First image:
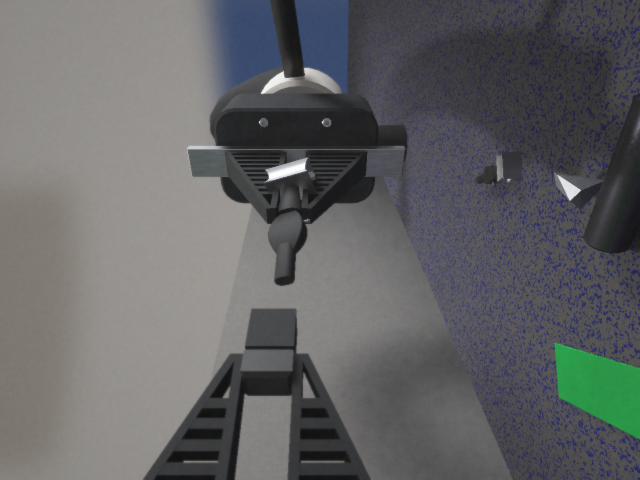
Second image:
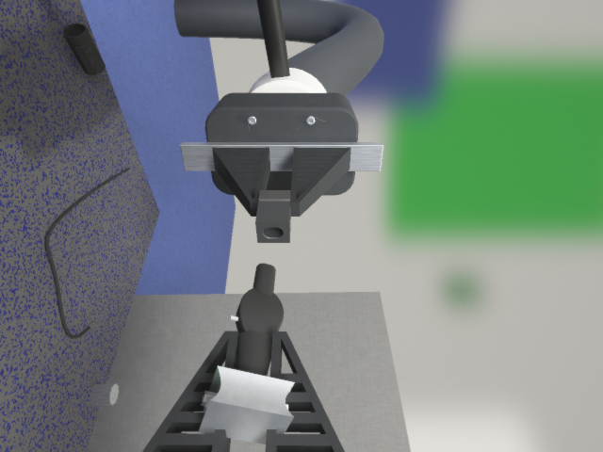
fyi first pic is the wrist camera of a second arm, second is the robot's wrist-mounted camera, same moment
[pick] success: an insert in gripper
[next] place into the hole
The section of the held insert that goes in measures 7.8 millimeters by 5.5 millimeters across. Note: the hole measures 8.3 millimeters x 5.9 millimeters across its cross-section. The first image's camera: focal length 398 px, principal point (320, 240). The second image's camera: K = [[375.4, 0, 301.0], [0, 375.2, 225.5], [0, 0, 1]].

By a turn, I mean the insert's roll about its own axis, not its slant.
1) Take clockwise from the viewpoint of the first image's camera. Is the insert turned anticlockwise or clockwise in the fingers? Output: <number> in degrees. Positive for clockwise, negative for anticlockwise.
-19.0

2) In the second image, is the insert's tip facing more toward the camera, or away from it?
away
